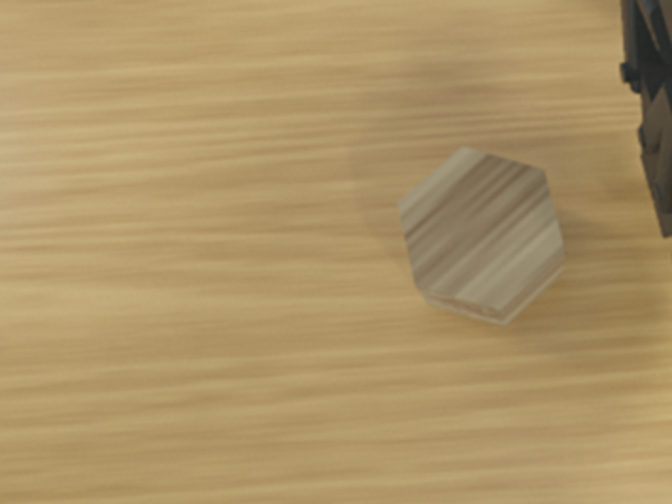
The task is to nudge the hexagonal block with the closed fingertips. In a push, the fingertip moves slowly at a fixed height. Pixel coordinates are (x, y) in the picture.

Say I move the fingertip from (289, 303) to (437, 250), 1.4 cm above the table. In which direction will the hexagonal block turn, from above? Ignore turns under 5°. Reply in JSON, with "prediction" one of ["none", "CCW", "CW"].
{"prediction": "none"}
